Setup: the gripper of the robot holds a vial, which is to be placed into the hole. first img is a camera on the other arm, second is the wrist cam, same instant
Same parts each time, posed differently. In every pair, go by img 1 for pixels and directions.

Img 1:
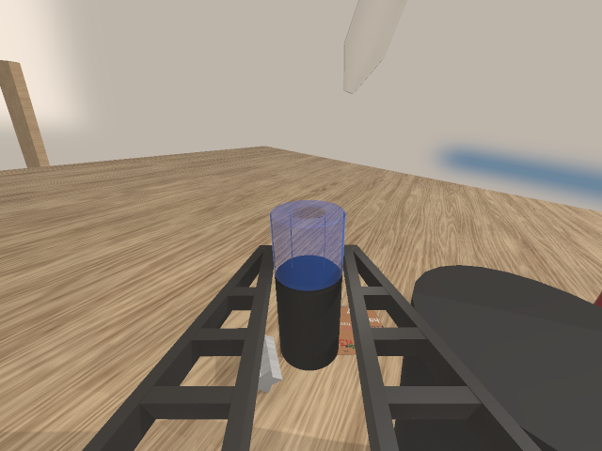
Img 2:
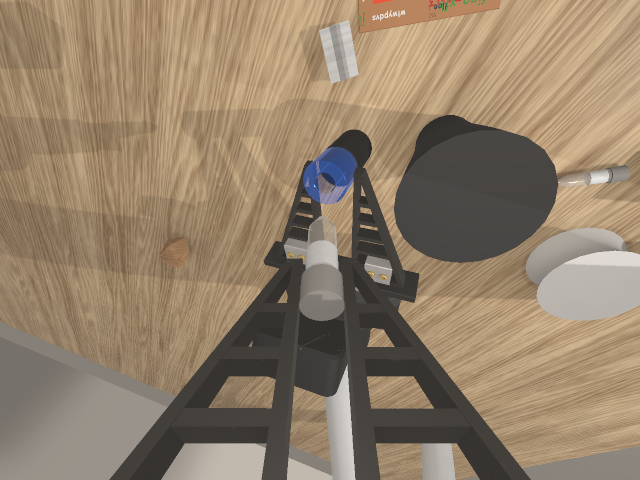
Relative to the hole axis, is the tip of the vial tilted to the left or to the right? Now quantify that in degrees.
20° left
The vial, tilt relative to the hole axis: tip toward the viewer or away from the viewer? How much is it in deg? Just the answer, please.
2° toward
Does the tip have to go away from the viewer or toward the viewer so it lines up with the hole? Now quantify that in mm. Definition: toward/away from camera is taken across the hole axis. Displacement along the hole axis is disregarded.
1 mm toward
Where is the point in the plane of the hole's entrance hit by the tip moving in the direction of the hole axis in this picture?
(342, 210)
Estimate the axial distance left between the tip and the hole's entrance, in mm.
29

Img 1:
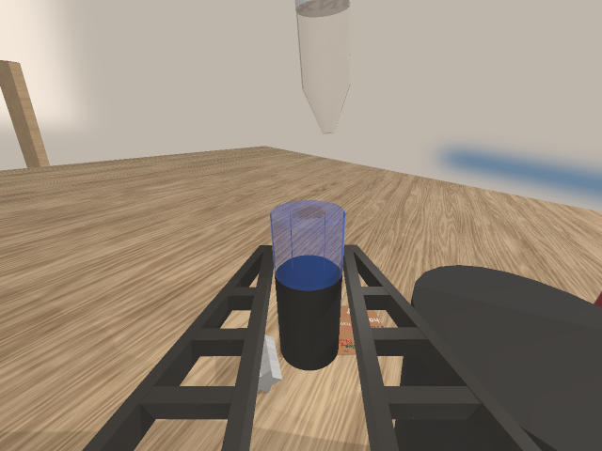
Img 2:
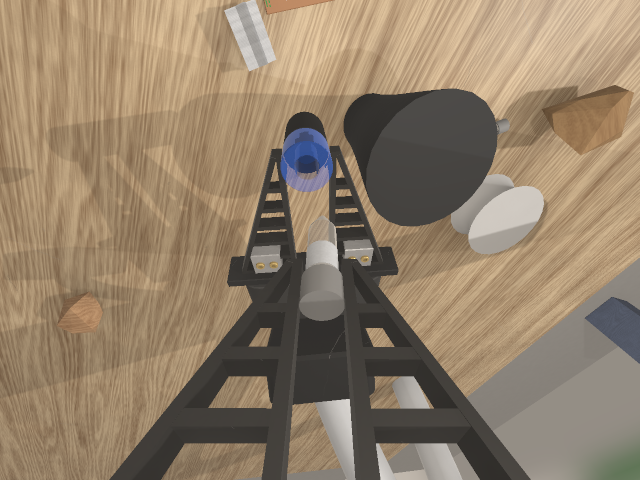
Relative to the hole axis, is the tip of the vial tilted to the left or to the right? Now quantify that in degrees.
4° right
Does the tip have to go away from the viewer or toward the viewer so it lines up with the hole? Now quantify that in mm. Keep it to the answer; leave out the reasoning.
11 mm away
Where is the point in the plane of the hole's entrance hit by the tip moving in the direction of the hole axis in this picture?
(326, 226)
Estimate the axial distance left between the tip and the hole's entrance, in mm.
21

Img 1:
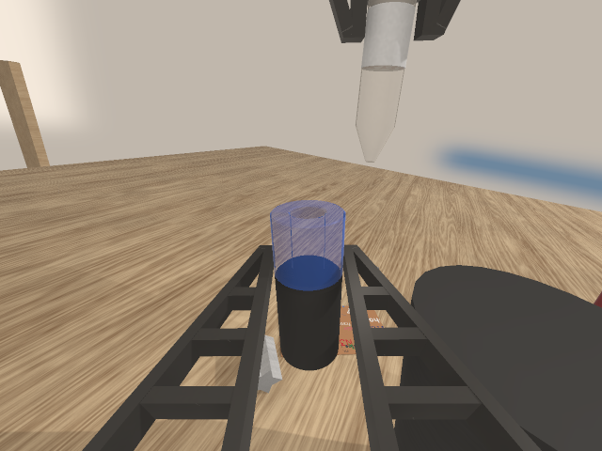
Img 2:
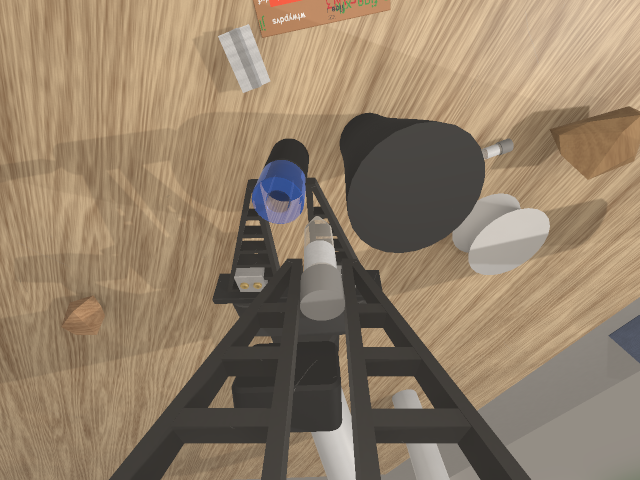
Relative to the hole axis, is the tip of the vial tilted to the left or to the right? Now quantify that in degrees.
3° left
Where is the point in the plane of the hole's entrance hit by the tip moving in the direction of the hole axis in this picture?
(365, 210)
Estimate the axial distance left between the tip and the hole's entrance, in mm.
13
